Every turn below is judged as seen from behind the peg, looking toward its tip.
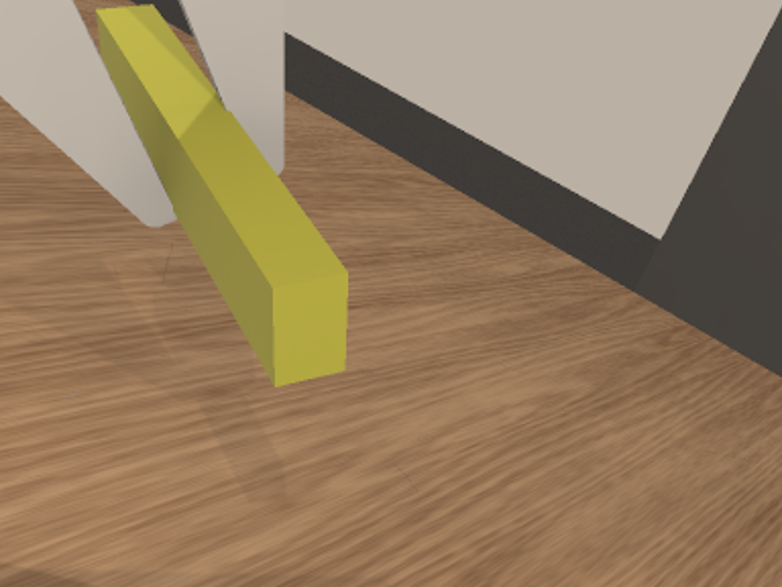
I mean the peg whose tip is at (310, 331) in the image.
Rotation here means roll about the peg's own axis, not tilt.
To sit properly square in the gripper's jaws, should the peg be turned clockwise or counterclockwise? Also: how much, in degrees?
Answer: clockwise, 18°
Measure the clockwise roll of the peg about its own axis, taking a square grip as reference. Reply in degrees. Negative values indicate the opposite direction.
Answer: -18
